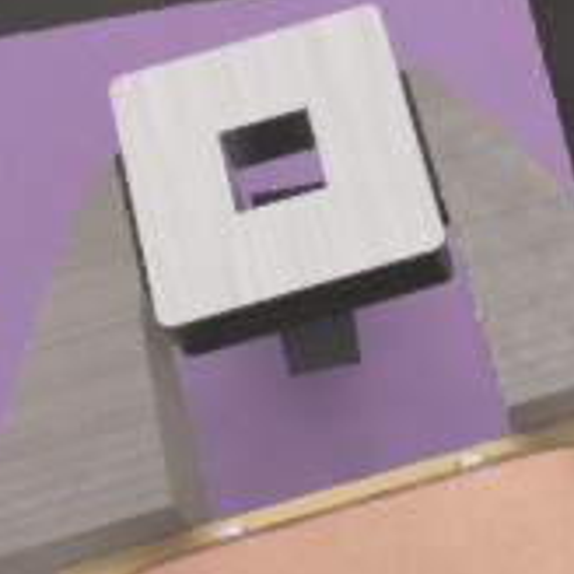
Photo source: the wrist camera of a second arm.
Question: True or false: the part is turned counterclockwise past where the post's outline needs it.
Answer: True
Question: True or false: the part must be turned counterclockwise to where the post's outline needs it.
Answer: False
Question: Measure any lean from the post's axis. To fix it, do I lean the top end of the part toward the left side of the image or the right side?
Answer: Right side
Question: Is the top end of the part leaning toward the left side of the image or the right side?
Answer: Left side
